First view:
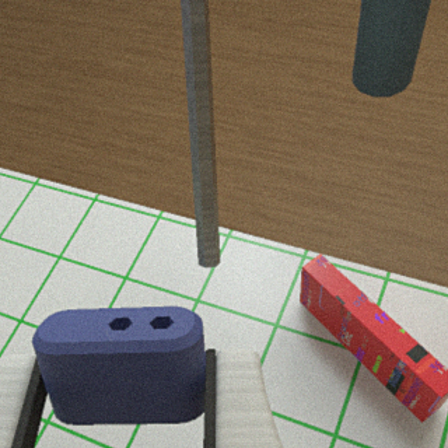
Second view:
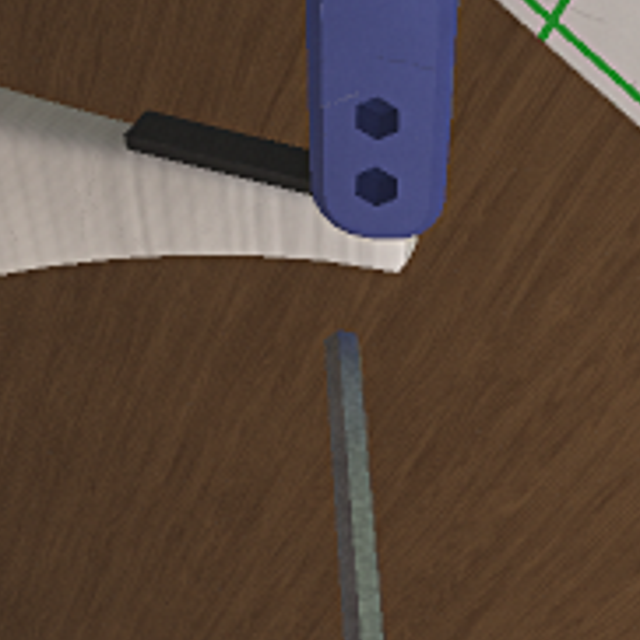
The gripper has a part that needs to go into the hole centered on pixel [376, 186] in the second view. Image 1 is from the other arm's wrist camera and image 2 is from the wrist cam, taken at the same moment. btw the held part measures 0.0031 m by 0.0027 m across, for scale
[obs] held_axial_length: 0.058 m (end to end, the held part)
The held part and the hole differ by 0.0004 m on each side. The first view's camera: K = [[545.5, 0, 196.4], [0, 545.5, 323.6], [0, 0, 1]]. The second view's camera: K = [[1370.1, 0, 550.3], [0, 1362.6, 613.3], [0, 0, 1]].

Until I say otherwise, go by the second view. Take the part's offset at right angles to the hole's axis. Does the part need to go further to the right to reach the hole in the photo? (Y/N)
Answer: Y

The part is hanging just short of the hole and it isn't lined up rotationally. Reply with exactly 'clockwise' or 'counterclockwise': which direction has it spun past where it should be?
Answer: counterclockwise

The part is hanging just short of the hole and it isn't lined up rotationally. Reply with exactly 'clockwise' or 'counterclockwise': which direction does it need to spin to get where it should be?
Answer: clockwise

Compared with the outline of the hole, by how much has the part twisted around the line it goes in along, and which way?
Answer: Anticlockwise, 13°.

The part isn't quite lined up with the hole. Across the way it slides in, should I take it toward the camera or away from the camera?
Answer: toward

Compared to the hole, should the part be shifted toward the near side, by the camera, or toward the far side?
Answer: Toward the near side, 8 mm.

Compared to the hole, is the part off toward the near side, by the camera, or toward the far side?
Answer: Toward the far side, 8 mm.

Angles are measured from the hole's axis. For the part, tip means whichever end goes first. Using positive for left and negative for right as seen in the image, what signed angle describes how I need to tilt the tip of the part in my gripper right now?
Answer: -8°
